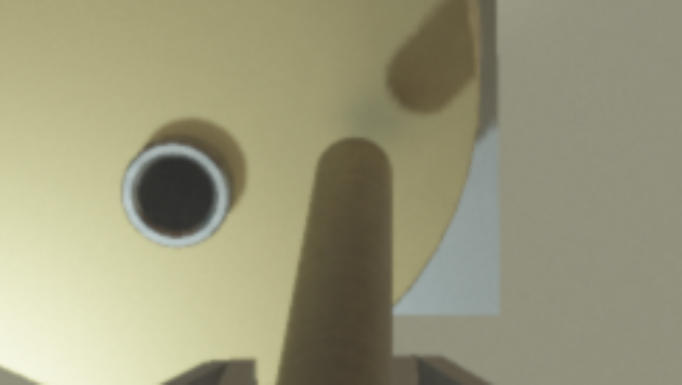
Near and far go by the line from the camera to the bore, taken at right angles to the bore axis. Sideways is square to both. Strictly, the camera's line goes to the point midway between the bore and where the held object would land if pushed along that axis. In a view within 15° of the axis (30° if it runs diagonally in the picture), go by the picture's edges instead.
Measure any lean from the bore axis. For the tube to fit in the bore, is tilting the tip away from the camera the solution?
No
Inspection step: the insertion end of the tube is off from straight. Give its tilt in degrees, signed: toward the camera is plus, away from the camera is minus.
-2°
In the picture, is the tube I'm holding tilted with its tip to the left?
Yes
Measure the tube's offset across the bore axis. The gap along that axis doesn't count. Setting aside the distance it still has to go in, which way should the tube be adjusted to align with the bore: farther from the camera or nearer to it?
Farther
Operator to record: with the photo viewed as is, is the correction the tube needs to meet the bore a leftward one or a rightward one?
Leftward
